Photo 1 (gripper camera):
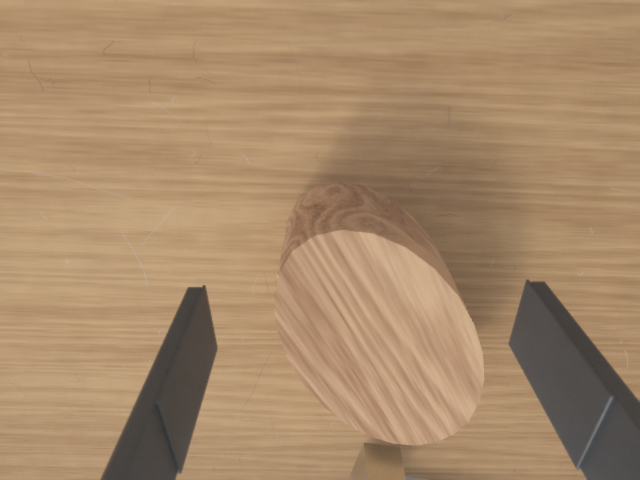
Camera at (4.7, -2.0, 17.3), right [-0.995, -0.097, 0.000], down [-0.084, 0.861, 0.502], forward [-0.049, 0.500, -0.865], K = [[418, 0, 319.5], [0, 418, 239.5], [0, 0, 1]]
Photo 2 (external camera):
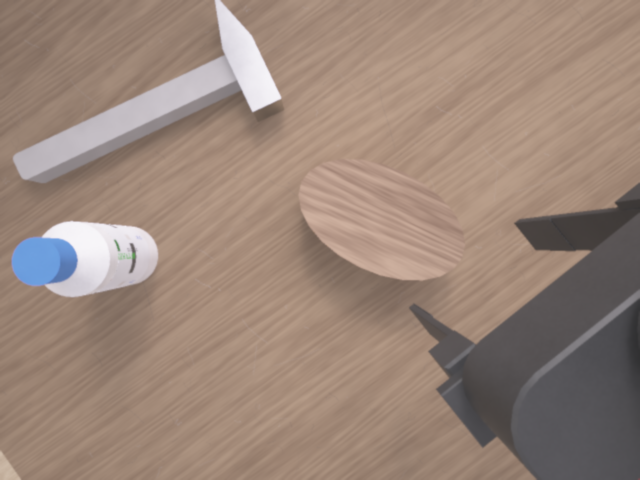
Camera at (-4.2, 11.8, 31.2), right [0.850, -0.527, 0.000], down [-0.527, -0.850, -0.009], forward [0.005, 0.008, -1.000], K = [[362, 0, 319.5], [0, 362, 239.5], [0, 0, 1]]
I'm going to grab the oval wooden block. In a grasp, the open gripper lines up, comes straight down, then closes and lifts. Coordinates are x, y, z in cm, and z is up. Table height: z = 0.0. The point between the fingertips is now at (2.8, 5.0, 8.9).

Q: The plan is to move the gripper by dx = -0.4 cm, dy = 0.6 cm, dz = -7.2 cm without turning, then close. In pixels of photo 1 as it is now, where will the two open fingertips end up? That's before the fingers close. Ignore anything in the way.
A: (259, 214) and (449, 210)

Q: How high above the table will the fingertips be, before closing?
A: 1.7 cm

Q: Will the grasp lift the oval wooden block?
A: No

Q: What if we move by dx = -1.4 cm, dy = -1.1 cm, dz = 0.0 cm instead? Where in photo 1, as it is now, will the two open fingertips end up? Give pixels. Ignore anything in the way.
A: (269, 287) and (588, 282)

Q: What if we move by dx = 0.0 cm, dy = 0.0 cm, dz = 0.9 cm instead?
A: (204, 341) and (531, 336)

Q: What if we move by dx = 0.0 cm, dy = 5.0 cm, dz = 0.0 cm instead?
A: (217, 437) and (464, 433)

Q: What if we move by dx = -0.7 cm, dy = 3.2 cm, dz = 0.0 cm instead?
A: (239, 401) and (504, 398)

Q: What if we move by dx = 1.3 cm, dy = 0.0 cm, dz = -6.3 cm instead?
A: (214, 208) and (418, 204)

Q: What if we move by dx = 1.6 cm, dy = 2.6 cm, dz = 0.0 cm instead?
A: (158, 382) and (431, 378)
